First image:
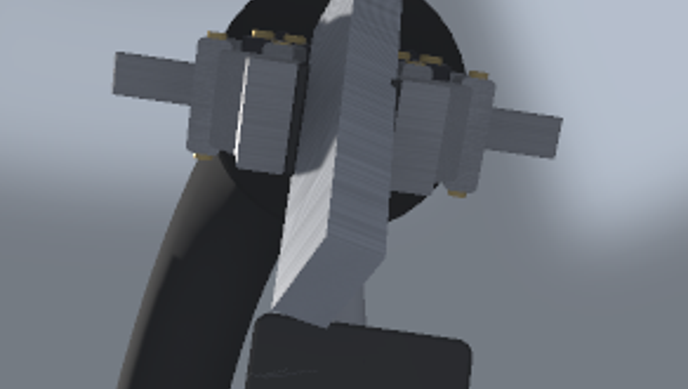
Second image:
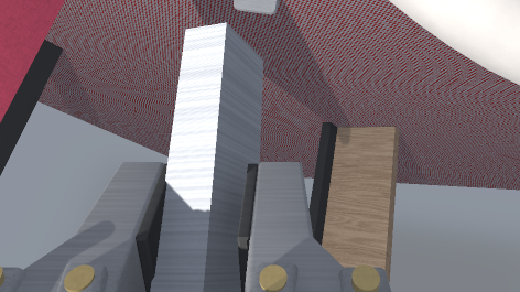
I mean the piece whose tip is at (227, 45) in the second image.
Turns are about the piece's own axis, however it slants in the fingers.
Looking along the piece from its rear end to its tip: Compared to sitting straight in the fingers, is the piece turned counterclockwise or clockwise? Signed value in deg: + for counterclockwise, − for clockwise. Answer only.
18
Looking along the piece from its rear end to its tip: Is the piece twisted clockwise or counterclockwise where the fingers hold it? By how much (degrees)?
18 degrees counterclockwise
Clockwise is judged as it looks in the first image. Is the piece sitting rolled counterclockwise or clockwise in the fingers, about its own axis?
Clockwise
